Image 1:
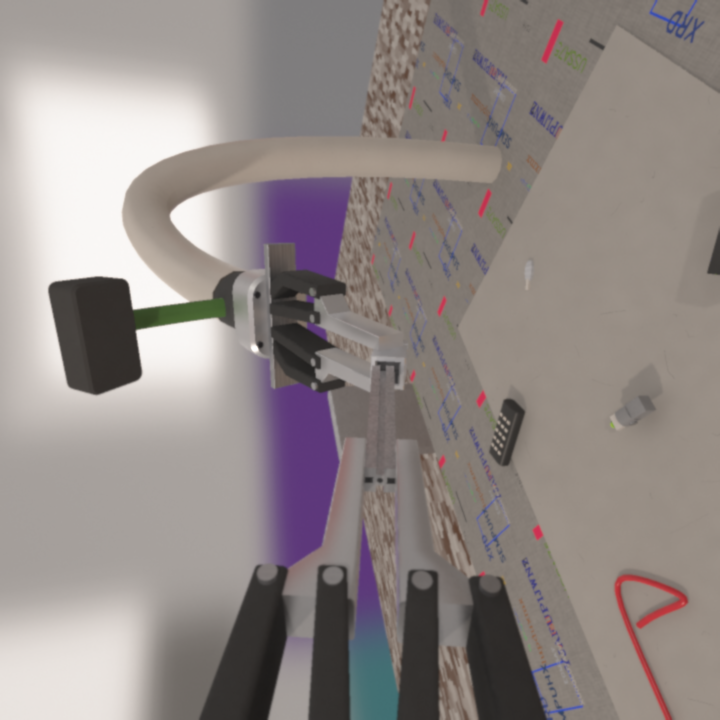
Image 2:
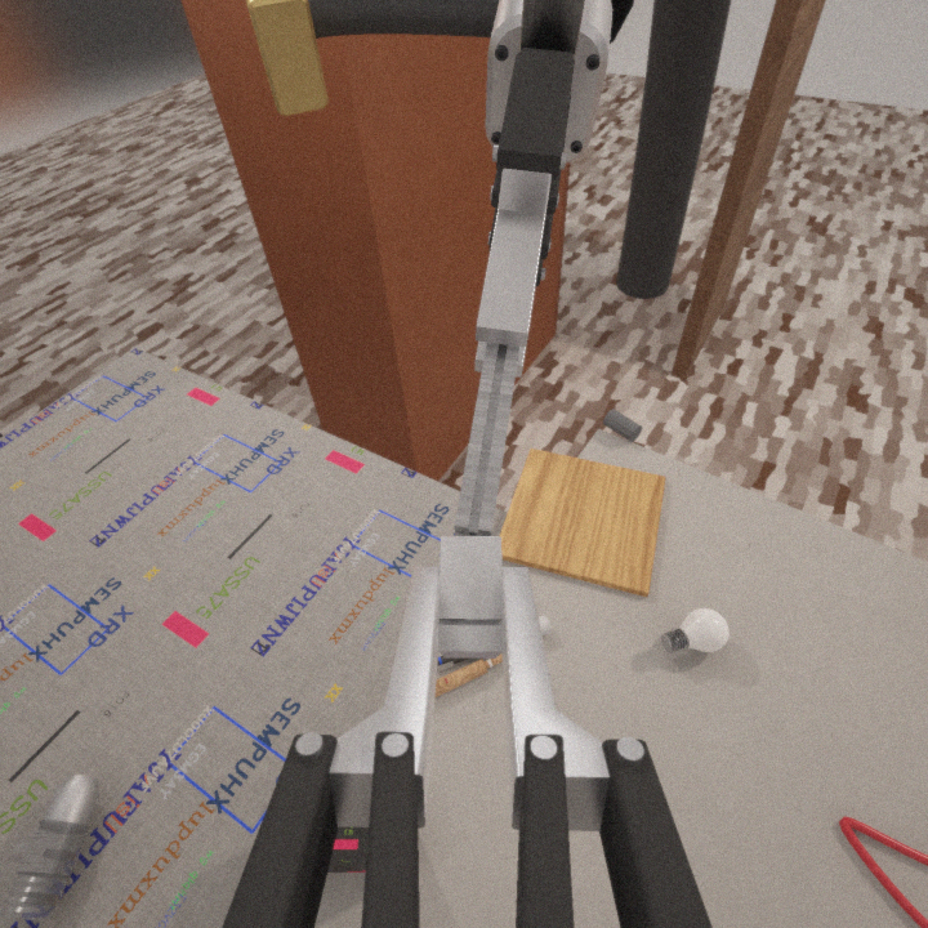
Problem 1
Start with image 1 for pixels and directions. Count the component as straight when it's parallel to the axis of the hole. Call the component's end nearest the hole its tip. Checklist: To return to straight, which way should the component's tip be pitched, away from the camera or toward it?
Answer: The tip should be pitched 7° away from the camera.

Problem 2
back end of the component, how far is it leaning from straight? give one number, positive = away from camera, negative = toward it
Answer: +7°

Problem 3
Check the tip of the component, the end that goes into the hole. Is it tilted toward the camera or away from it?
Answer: Toward the camera

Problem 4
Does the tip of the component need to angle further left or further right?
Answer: Further right

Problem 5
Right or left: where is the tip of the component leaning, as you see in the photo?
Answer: left

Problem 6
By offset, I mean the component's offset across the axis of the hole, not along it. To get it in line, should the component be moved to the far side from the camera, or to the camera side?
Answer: To the camera side, 0.8 mm.

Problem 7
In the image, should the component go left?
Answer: No

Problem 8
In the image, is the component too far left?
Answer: Yes

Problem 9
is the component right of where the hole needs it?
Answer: no
